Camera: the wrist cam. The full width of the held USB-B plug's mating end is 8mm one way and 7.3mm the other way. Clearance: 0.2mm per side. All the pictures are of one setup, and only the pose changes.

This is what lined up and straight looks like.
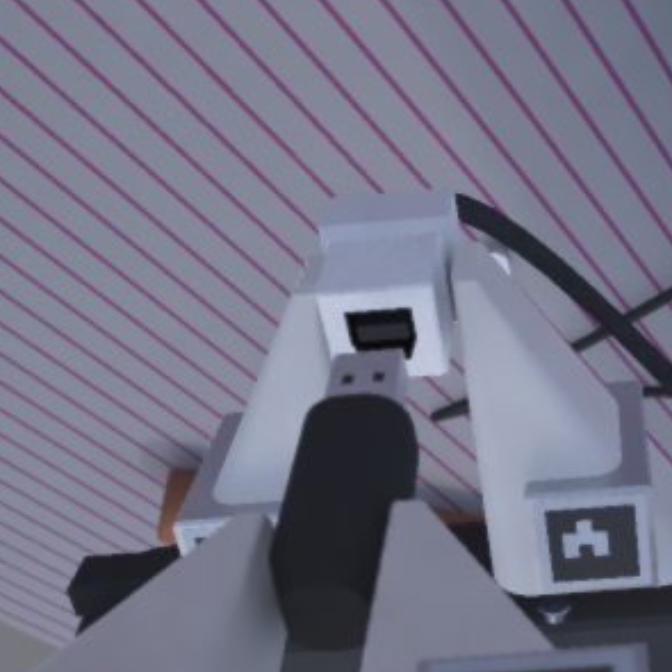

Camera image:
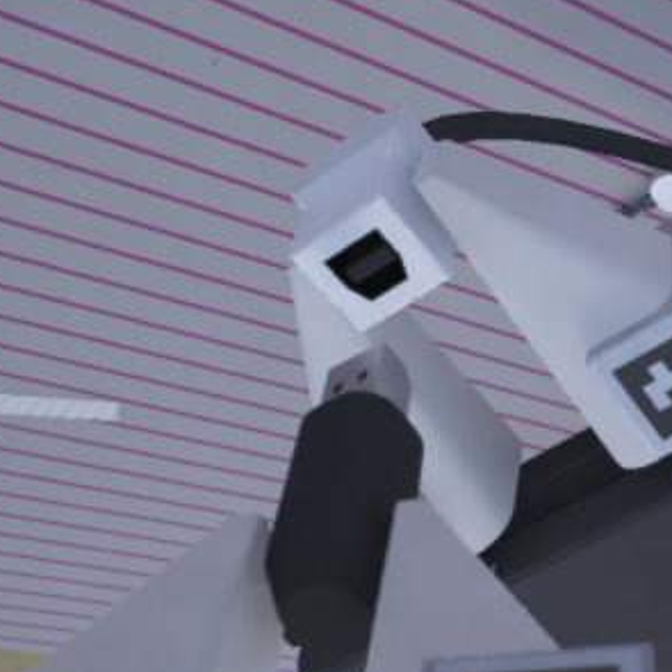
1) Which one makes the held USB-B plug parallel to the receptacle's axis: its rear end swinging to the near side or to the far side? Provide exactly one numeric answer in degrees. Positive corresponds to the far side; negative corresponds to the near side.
0
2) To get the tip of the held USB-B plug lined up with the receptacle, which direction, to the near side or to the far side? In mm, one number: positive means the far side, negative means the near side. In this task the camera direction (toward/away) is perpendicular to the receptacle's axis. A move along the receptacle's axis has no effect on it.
-8.5
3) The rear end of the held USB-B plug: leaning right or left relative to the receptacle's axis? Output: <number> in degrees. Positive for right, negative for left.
0

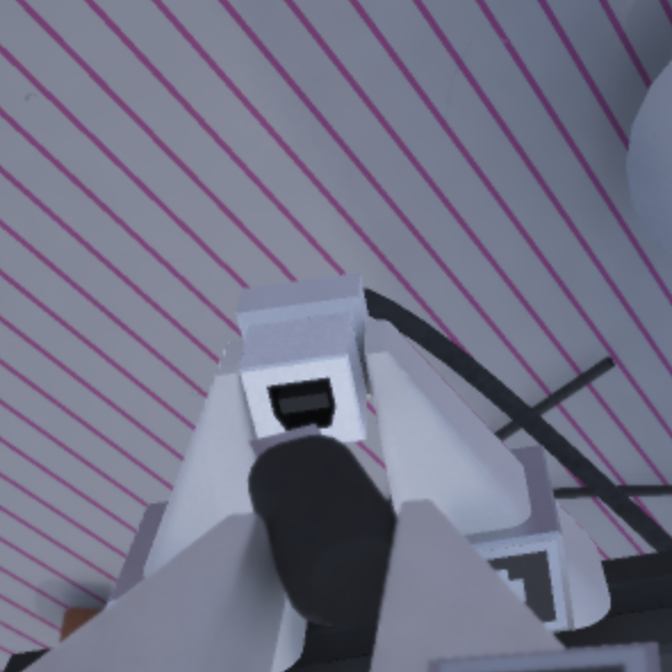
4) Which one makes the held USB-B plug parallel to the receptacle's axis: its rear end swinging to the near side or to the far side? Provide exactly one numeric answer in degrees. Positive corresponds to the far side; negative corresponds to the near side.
17
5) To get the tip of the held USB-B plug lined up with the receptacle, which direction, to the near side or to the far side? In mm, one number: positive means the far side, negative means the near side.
2.5
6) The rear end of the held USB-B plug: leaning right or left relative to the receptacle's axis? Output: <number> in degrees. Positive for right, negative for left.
11

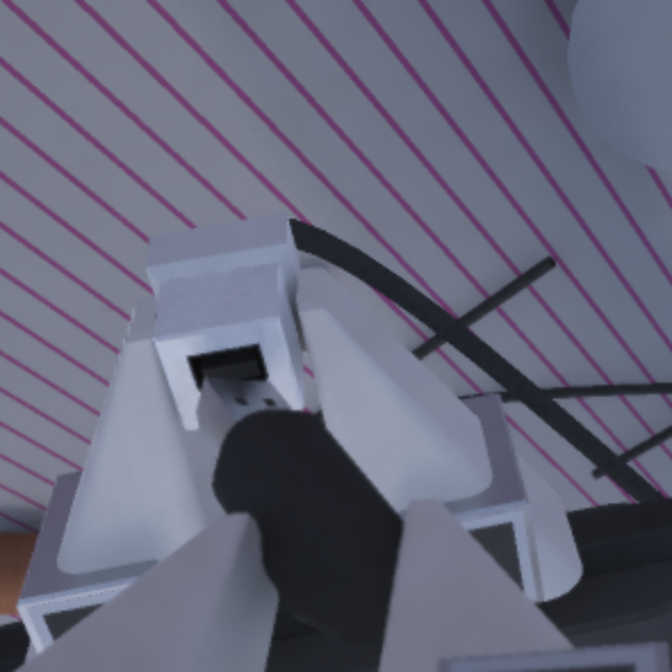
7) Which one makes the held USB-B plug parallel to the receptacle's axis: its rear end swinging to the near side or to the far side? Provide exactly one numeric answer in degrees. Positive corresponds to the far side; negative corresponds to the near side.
6
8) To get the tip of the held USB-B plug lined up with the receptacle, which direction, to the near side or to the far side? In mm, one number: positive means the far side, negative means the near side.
-2.2
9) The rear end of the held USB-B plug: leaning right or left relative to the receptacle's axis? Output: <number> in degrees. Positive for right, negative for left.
21

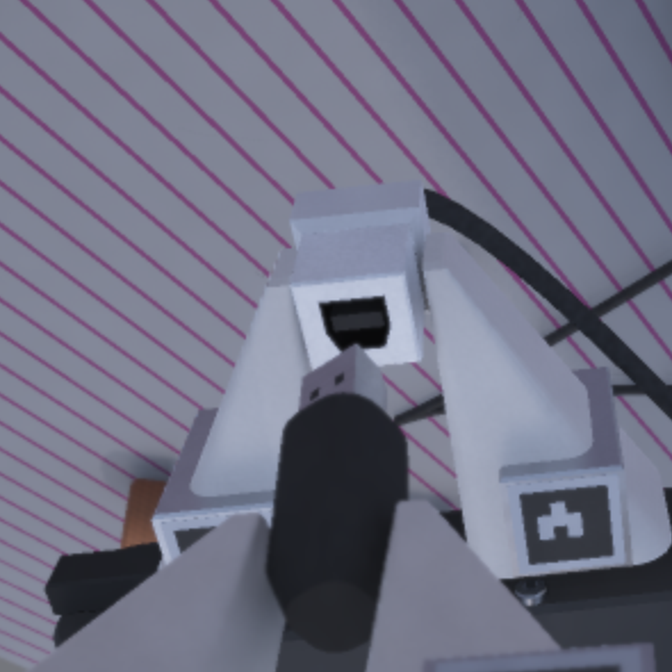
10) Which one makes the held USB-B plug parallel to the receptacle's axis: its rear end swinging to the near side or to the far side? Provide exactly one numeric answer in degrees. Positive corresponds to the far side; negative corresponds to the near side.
1
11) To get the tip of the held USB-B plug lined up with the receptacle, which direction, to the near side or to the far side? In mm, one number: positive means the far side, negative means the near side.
0.0
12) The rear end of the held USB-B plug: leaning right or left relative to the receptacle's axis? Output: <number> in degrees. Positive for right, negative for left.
3

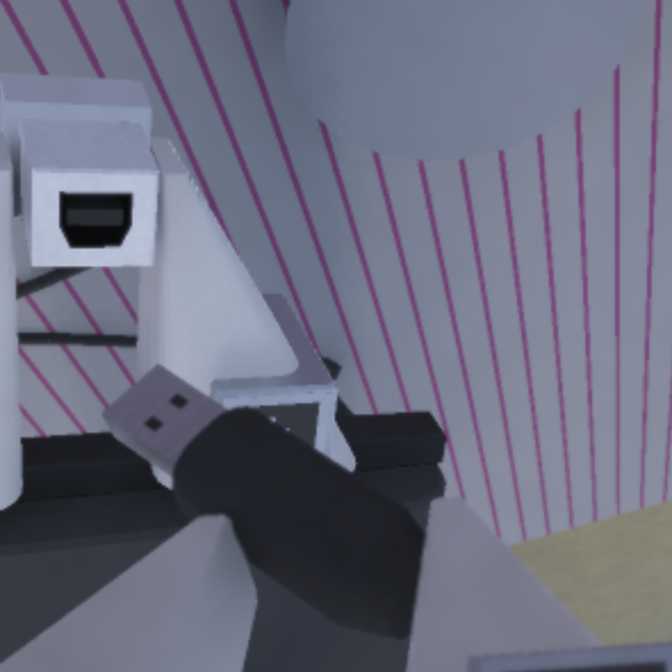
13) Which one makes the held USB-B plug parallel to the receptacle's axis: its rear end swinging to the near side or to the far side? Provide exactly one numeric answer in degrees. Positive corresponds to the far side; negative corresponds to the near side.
-7
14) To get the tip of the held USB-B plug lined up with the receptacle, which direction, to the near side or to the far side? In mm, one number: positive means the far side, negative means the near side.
-5.5
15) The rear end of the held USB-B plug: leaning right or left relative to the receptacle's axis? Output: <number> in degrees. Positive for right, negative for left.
30

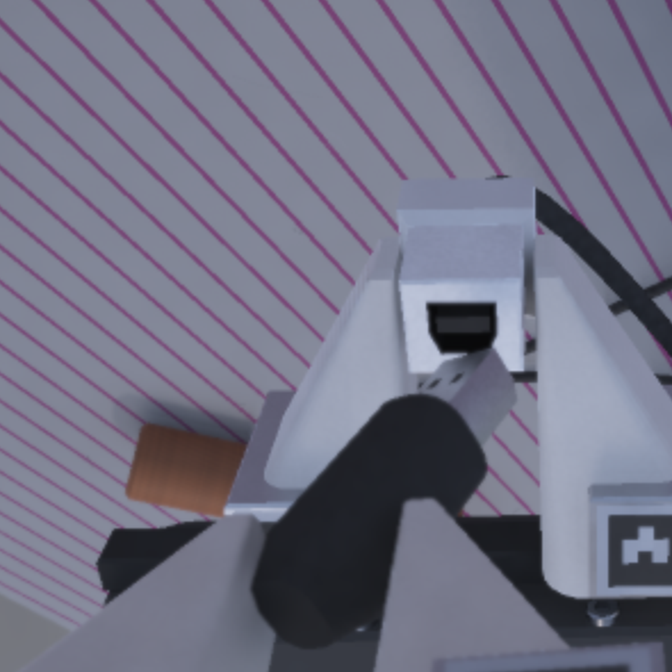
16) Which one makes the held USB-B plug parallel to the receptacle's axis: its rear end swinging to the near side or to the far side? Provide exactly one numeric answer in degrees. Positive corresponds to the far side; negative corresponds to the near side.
-5
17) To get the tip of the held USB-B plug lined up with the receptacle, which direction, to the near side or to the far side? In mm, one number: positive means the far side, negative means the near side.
-1.2
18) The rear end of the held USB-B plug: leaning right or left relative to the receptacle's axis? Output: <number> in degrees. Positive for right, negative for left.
-25
